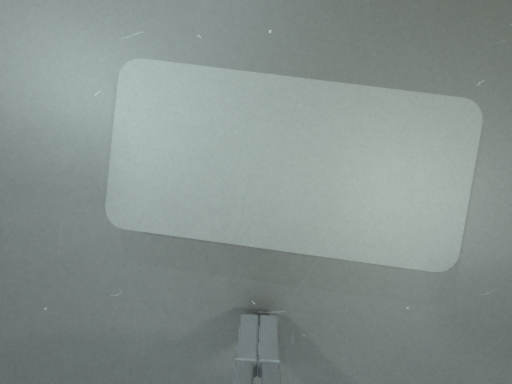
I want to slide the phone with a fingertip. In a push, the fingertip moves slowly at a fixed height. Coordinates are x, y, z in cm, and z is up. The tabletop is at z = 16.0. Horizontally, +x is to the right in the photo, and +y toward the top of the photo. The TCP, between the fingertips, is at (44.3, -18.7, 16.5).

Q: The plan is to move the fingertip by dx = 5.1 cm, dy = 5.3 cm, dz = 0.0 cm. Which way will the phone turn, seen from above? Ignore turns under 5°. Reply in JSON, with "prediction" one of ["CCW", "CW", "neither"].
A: {"prediction": "CCW"}

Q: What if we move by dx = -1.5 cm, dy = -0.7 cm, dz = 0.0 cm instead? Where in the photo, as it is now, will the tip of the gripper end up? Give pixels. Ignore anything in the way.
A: (226, 336)
